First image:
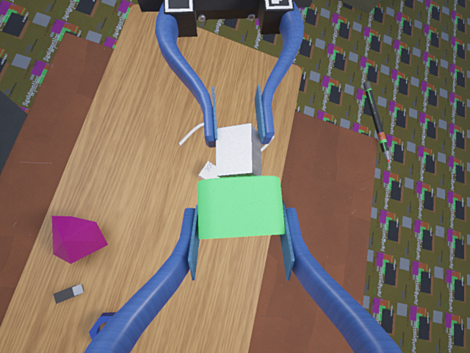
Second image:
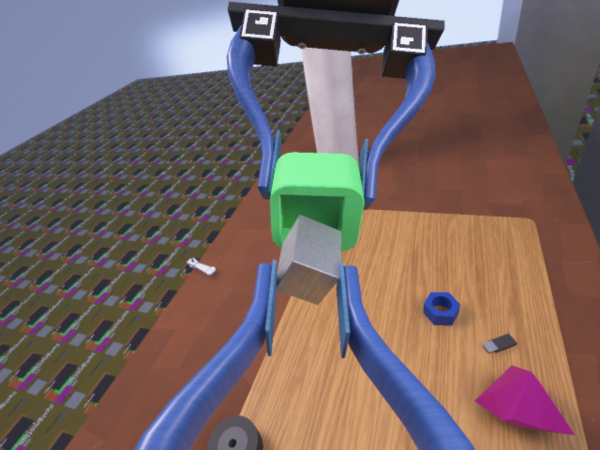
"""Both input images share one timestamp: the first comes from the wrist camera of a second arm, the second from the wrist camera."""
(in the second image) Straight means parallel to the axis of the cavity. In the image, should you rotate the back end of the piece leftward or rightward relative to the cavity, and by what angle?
Rightward, 3°
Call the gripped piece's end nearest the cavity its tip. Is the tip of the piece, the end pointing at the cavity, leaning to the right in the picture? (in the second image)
Yes
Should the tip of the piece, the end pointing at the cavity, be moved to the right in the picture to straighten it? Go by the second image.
No
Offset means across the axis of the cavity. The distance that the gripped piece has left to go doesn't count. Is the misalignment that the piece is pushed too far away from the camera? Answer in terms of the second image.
Yes
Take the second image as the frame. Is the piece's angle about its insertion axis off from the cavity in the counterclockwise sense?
No.
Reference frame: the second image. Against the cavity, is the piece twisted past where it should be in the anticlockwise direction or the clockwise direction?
clockwise
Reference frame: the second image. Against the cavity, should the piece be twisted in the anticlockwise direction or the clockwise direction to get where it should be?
anticlockwise
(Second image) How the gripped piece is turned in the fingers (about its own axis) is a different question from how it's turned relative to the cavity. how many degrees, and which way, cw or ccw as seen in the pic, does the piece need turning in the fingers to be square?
23° ccw
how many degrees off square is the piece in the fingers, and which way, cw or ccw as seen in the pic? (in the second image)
23° cw
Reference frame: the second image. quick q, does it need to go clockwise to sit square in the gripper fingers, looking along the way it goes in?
no
